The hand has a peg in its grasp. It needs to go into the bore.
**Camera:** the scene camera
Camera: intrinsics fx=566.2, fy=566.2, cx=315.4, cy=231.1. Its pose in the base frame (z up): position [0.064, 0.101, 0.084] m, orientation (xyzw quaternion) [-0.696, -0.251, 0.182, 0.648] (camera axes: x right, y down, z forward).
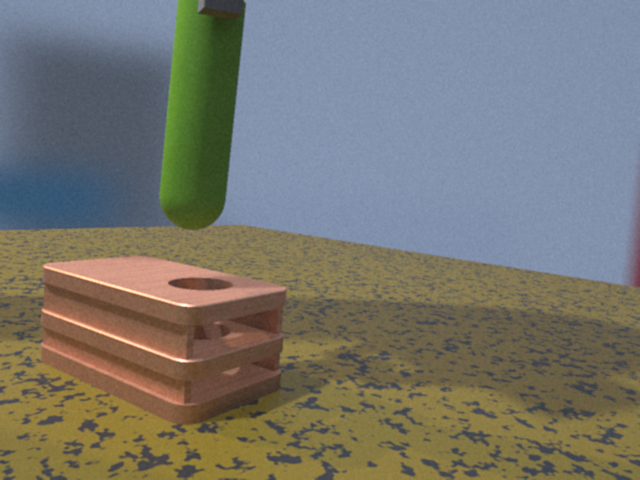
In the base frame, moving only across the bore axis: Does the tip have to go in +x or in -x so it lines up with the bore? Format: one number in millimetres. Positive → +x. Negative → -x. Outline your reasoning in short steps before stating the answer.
Move right ≈ 5.3 mm, along [0.68, 0.74, 0.00]
Move away from the camera ≈ -1.1 mm, along [-0.74, 0.68, 0.00]
x: 5.3 × 0.68 + -1.1 × -0.74 = 4.4 mm
So: +4.4
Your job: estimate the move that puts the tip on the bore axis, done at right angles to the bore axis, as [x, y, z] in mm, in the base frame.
[4.4, 3.1, 0.0]
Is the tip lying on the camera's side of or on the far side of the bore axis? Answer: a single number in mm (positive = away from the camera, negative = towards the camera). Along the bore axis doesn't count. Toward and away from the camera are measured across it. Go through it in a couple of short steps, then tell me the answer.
Tip at (189, 229), bore at (201, 283)
Gap along the axis ≈ 20.7 mm
Pushed straight in, it lands at (187, 282)
Its miss has a component of 0.6 px away from the camera
Scale that way ≈ 0.51 px/mm
Offset = 0.6 / 0.51 = 1.2 mm
So: +1.2
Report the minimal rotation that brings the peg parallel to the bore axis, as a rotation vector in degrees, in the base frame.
[2, -2, 0]
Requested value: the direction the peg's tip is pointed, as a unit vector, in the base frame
[-0.03, -0.03, -1.00]
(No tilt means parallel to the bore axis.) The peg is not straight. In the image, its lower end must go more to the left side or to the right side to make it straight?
right
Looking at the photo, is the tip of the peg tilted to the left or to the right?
To the left.
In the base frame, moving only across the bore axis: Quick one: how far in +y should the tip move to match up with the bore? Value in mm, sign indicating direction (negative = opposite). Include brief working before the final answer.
Move right ≈ 5.3 mm, along [0.68, 0.74, 0.00]
Move away from the camera ≈ -1.1 mm, along [-0.74, 0.68, 0.00]
y: 5.3 × 0.74 + -1.1 × 0.68 = 3.2 mm
So: +3.2
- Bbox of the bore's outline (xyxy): [167, 277, 233, 290]
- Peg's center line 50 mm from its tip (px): (202, 97)
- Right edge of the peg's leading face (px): (196, 229)
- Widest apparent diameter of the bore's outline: 66 px
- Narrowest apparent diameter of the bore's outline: 13 px
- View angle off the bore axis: 79°
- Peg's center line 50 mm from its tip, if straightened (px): (196, 96)
